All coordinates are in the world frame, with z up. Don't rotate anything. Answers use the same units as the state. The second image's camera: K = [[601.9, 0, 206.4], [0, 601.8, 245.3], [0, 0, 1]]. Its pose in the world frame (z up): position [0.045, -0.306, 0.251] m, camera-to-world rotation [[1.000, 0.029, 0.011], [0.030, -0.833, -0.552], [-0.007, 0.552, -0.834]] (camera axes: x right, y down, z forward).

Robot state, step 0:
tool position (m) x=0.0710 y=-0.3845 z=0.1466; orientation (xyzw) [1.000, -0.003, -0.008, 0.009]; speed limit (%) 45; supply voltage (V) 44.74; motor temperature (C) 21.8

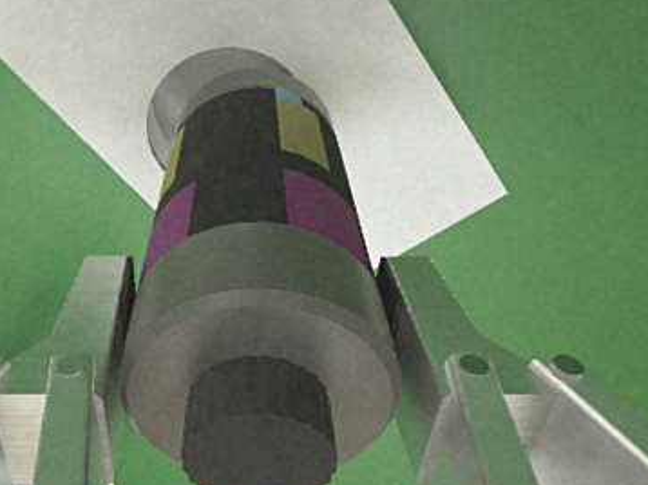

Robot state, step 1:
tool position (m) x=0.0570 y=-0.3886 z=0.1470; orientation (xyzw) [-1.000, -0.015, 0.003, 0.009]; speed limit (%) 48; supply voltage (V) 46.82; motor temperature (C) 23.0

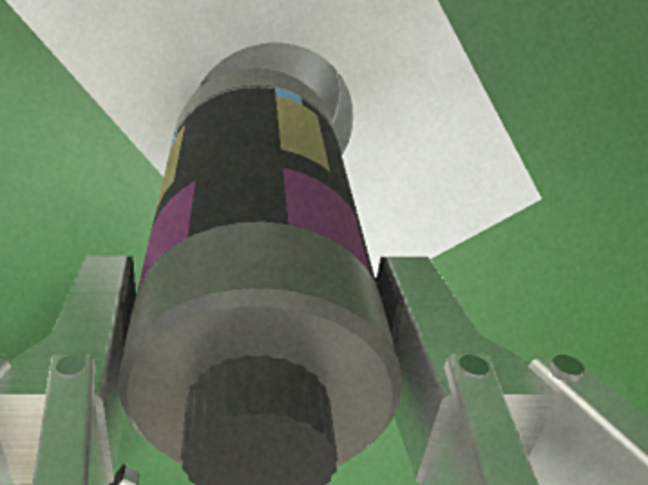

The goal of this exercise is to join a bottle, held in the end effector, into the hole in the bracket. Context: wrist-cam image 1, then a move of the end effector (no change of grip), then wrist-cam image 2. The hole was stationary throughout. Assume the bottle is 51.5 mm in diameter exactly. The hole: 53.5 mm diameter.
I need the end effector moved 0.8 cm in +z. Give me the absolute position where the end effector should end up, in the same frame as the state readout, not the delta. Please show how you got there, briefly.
Now at x=0.0570 y=-0.3886 z=0.1470
Move by x=0.0000 y=0.0000 z=0.0080
x: 0.0570 + 0.0000 = 0.0570
y: -0.3886 + 0.0000 = -0.3886
z: 0.1470 + 0.0080 = 0.1550
Answer: x=0.0570 y=-0.3886 z=0.1550
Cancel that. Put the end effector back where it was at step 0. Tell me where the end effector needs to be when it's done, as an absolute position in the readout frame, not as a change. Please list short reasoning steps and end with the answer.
Now at x=0.0570 y=-0.3886 z=0.1470
Move by x=0.0140 y=0.0041 z=-0.0004
x: 0.0570 + 0.0140 = 0.0710
y: -0.3886 + 0.0041 = -0.3845
z: 0.1470 - 0.0004 = 0.1466
Answer: x=0.0710 y=-0.3845 z=0.1466
